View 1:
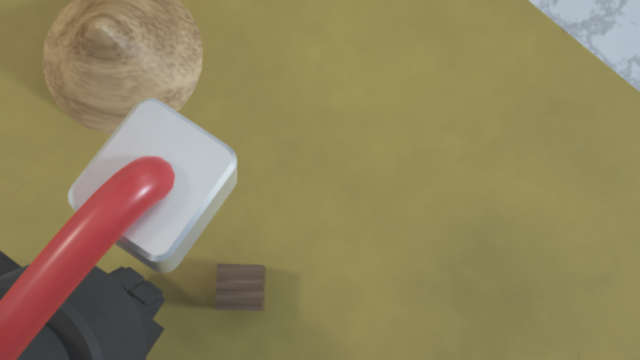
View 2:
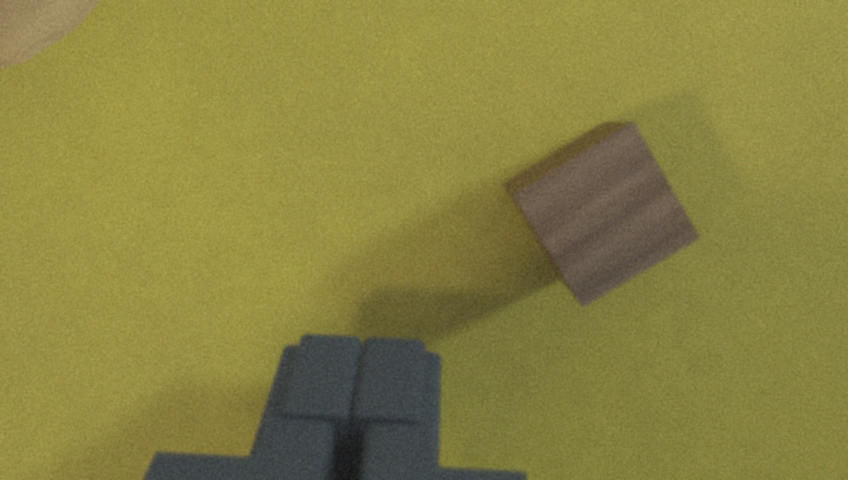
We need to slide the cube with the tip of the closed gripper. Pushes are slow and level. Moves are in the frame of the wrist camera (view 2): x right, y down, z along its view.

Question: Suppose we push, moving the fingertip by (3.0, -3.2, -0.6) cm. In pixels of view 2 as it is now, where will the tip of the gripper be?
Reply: (545, 193)

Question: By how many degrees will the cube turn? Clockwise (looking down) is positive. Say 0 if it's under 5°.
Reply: 35
